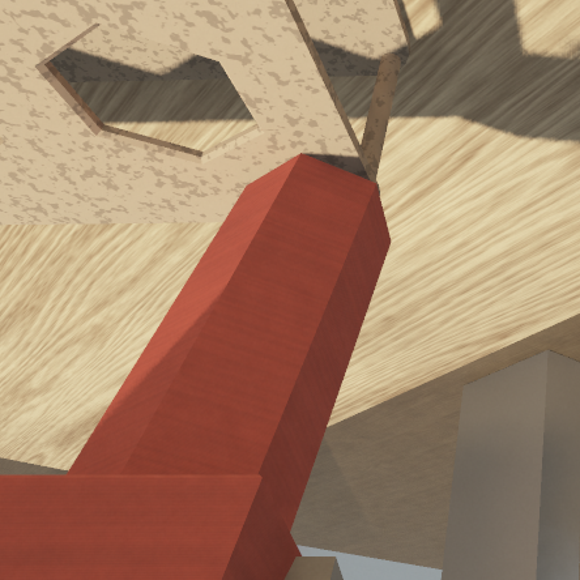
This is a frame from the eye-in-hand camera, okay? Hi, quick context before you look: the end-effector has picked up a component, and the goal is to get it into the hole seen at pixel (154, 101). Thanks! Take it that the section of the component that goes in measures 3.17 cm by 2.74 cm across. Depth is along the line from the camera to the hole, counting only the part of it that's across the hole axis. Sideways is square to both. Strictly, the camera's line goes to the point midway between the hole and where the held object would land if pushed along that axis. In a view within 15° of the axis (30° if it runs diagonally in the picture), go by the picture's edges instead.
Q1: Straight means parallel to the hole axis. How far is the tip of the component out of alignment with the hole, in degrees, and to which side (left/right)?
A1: 9 degrees, right
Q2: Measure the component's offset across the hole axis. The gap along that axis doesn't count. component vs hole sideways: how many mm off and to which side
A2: 35 mm, right
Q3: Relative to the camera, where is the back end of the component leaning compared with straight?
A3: Toward the camera
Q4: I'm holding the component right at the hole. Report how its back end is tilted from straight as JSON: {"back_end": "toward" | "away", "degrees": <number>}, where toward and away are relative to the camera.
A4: {"back_end": "toward", "degrees": 15}
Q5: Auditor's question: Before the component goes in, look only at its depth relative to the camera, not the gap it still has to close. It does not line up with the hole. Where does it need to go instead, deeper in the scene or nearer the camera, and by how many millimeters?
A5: Nearer the camera, 15 mm
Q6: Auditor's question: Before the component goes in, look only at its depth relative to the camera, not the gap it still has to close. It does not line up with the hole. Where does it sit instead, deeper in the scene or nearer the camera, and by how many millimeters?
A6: Deeper in the scene, 15 mm
